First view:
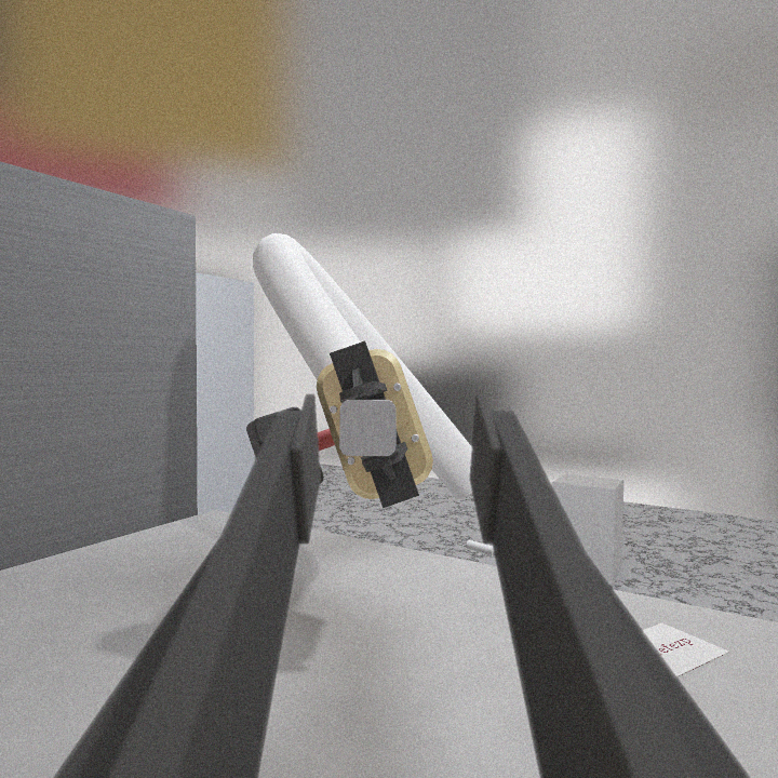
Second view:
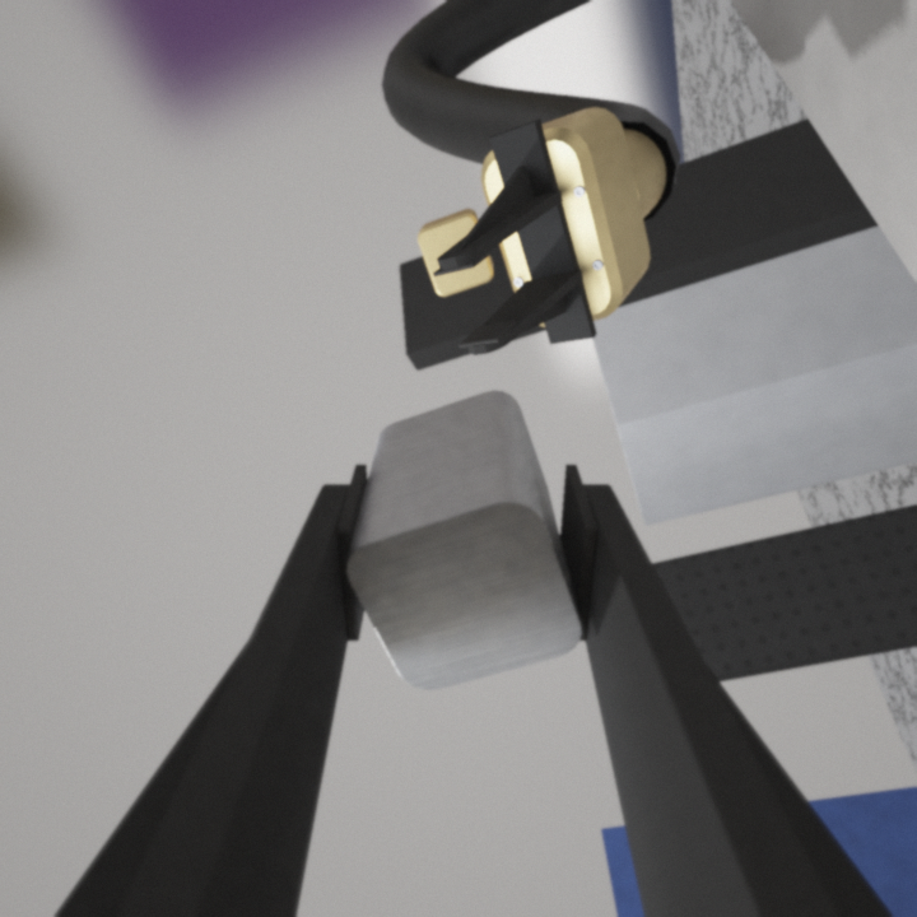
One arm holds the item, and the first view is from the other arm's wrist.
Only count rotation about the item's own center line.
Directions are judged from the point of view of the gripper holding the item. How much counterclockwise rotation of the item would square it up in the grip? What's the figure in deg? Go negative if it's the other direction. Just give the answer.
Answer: -20
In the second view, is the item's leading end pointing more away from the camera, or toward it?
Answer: away
